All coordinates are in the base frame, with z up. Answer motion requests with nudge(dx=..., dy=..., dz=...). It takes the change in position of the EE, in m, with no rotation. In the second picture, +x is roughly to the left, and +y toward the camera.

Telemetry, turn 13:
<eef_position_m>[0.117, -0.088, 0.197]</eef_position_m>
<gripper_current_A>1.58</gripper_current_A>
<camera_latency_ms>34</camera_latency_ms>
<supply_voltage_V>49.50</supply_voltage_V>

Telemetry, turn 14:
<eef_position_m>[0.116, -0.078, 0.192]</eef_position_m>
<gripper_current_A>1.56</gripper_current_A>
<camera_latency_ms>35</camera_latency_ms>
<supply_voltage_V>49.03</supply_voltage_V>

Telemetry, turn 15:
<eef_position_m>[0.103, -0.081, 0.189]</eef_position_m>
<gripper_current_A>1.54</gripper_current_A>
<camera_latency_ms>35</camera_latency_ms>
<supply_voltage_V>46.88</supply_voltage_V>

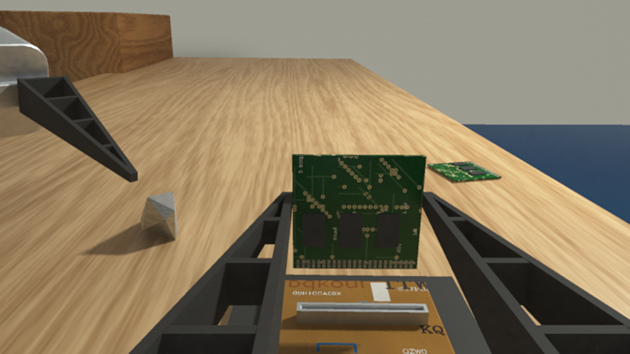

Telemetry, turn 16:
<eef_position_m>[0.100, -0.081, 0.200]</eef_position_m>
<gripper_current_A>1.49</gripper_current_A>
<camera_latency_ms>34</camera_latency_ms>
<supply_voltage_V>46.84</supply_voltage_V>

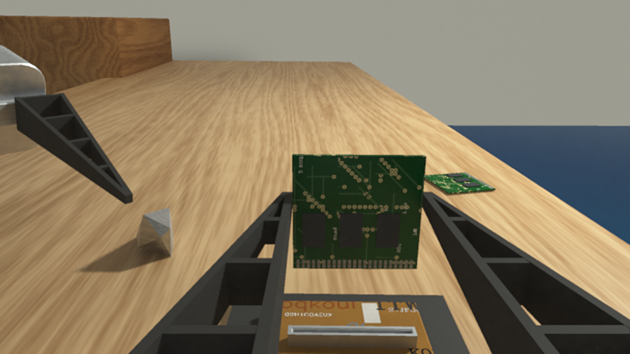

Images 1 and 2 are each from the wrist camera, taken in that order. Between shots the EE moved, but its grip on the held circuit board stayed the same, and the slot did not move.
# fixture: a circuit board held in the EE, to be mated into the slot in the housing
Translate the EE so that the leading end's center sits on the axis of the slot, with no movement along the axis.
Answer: nudge(dx=0.000, dy=0.000, dz=0.000)
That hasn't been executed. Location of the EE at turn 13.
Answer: [0.117, -0.088, 0.197]
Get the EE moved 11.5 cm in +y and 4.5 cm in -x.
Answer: nudge(dx=-0.045, dy=0.115, dz=0.000)
